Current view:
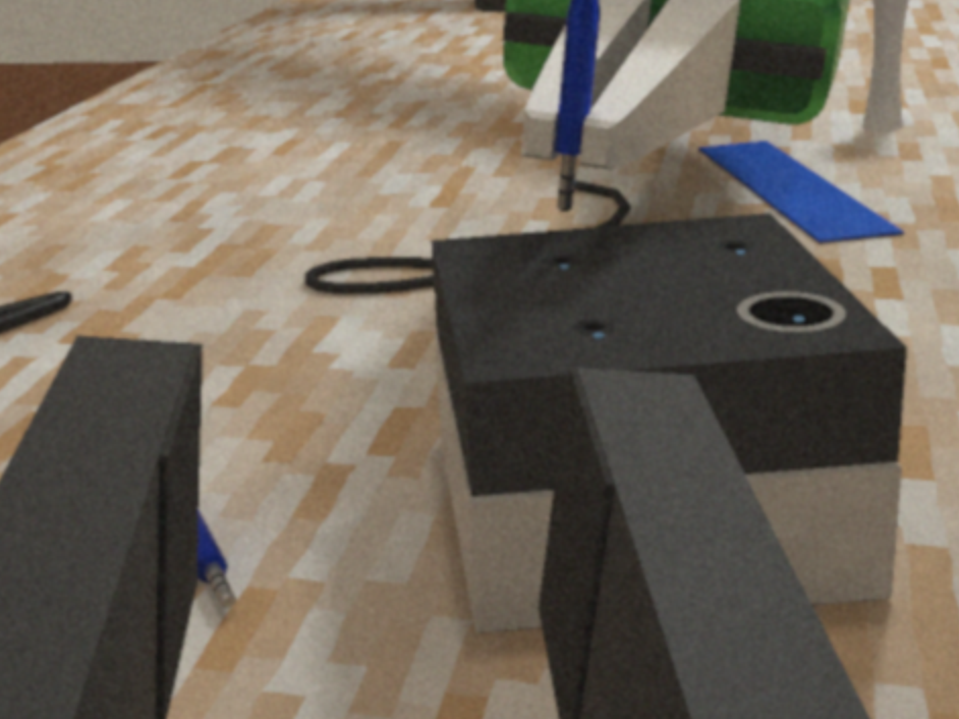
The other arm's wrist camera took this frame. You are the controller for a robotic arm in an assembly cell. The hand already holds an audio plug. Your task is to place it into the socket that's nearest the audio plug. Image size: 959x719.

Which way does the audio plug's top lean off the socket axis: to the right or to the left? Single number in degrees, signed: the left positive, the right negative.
-7
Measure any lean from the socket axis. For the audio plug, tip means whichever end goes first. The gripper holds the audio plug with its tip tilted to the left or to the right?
The tip is tilted to the left.
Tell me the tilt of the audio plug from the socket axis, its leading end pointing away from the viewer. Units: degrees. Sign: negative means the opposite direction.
+1
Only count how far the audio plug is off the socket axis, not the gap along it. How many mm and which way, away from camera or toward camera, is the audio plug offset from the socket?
4.8 mm away from the camera.
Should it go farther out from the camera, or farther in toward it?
Farther in toward the camera, 4.8 mm.
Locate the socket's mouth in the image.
(560, 260)
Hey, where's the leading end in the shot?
(564, 210)
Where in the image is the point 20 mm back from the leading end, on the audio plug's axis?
(572, 124)
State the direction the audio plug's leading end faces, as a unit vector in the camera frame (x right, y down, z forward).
[-0.04, 0.92, 0.40]
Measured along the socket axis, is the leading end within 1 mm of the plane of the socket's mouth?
No
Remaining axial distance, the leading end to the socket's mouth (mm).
10.3 mm
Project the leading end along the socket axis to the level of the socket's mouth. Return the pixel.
(565, 253)
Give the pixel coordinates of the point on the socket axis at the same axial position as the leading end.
(559, 217)
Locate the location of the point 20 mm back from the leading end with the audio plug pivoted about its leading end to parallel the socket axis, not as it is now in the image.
(562, 123)
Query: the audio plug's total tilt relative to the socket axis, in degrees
7
